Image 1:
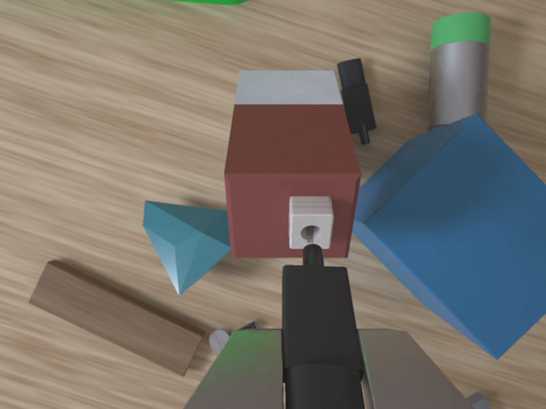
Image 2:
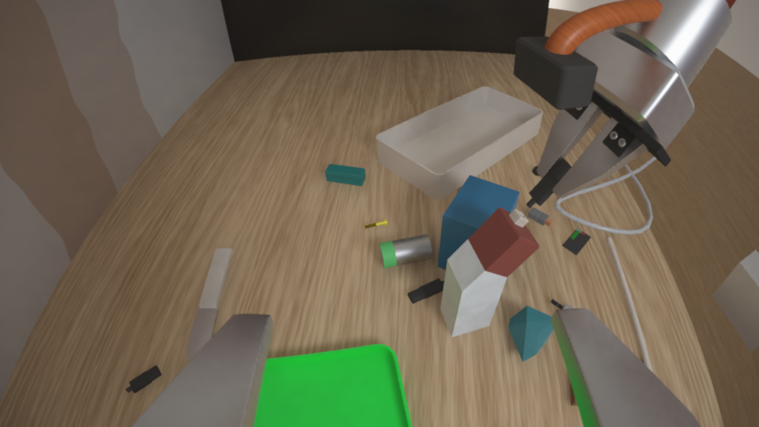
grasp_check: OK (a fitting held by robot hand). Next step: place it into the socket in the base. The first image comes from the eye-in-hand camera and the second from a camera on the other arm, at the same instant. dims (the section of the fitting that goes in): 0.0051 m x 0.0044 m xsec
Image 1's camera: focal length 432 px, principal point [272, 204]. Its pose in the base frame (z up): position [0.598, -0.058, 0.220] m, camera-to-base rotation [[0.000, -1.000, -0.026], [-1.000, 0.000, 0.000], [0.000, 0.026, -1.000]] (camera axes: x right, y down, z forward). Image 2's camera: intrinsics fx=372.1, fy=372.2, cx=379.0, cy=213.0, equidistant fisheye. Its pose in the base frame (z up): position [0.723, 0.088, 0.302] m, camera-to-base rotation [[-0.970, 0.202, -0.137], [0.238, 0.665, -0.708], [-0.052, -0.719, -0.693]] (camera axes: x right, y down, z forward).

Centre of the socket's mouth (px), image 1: [311, 233]
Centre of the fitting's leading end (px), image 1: [312, 250]
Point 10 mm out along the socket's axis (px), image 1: [314, 265]
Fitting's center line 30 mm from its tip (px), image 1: [322, 383]
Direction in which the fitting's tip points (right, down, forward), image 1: [0.01, -0.62, 0.78]
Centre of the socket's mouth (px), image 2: [522, 214]
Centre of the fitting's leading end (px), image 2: [528, 206]
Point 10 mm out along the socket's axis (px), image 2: [531, 205]
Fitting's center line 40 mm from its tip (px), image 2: [566, 165]
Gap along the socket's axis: 8.3 mm
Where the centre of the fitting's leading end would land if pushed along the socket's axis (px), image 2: [520, 214]
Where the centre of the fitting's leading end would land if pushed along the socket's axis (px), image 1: [309, 224]

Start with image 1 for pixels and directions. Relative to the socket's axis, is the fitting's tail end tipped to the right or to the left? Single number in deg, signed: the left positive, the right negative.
0.7

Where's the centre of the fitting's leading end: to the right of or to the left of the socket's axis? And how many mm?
Left, 0.1 mm

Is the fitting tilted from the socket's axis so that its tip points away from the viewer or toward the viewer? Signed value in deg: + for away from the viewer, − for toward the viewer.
1.4
